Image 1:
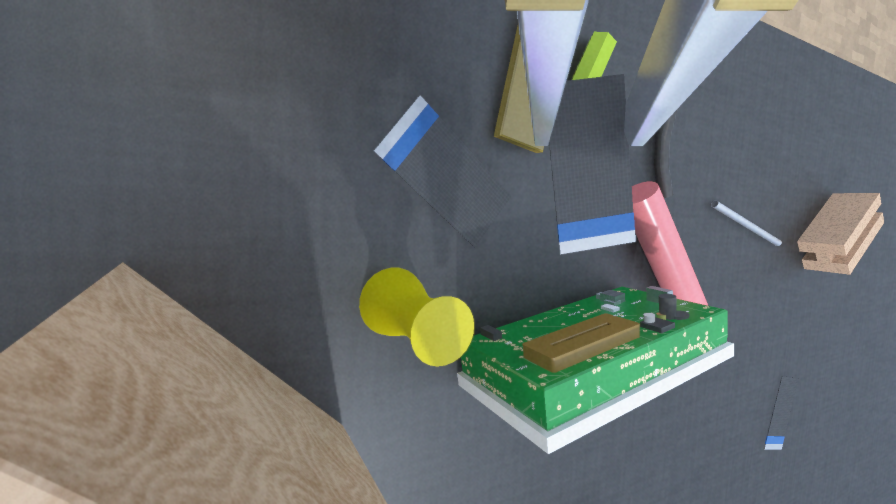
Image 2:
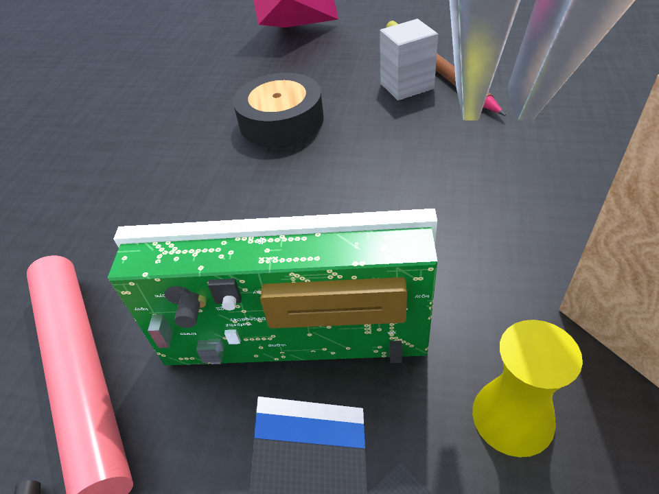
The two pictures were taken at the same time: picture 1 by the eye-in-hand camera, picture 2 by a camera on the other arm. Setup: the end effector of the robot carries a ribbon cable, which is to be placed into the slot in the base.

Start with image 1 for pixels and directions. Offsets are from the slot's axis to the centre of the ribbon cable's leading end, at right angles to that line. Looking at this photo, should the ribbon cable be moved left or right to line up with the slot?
It should be moved left.

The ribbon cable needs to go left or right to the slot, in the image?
Left

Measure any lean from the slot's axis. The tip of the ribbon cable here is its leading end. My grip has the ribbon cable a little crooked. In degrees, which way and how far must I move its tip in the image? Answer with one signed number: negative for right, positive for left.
2°

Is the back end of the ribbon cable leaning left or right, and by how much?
Left, 2°

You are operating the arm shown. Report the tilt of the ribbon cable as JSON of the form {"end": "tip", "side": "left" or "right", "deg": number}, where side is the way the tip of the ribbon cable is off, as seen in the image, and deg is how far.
{"end": "tip", "side": "right", "deg": 2}
